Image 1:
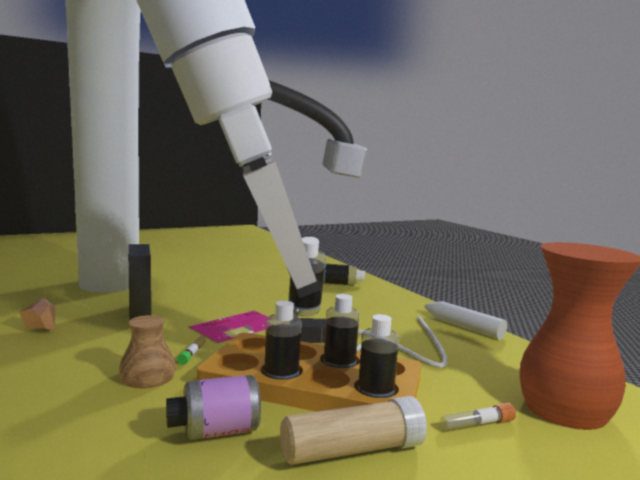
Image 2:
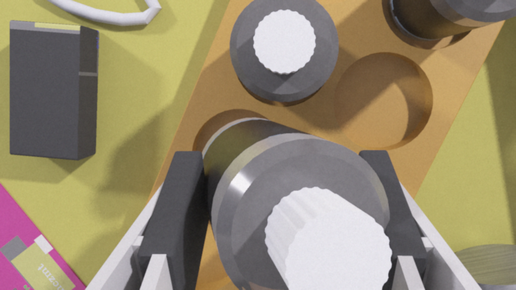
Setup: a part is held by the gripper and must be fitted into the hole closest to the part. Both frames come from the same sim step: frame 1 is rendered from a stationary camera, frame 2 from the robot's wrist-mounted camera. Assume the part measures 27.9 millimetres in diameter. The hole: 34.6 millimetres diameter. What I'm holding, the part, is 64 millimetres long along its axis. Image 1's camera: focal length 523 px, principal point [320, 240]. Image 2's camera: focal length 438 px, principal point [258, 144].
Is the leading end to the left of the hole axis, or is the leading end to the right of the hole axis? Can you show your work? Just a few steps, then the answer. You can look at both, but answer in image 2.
Leading end at [250, 169], hole at [239, 156]
Gap along the axis ≈ 42.0 mm
Pushed straight in, it lands at [258, 147]
Its miss has a component of 19.5 px to the right
Scale that way ≈ 2.76 px/mm
Offset = 19.5 / 2.76 = 7.1 mm
So: Right

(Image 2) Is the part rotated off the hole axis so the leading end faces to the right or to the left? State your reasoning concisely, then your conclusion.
Leading end at [250, 169]
50 mm back along its center line: [306, 228]
If it were straight, that would be at [229, 231]
The difference has a component of 76.3 px to the right
At about 6.51 px/mm, that's 76.3 / 6.51 = 11.7 mm
Its tail end leans asin(11.7 / 50) = 14° that way, so its leading end points to the left
So: Left

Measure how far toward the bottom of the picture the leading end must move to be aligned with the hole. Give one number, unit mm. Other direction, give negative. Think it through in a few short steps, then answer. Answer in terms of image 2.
Leading end at [250, 169], hole at [239, 156]
Gap along the axis ≈ 42.0 mm
Pushed straight in, it lands at [258, 147]
Its miss has a component of 9.4 px toward the top of the picture
Scale that way ≈ 2.73 px/mm
Offset = 9.4 / 2.73 = 3.4 mm
So: +3.4

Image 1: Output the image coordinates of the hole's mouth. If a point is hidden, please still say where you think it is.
[297, 352]

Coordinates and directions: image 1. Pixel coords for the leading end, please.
[304, 308]

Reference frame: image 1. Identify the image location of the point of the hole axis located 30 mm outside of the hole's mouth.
[298, 319]

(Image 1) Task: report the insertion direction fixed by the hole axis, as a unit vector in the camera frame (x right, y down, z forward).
[-0.05, 0.98, 0.19]

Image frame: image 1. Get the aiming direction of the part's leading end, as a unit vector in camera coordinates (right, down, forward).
[-0.09, 0.91, 0.42]

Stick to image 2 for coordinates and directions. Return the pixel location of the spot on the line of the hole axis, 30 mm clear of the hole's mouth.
[229, 172]

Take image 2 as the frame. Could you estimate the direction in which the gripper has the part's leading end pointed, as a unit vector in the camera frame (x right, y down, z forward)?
[-0.19, -0.13, 0.97]

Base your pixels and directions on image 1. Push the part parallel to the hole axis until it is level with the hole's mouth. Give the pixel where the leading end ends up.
[301, 355]

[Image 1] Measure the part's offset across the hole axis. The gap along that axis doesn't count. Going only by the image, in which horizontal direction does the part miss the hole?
Rightward
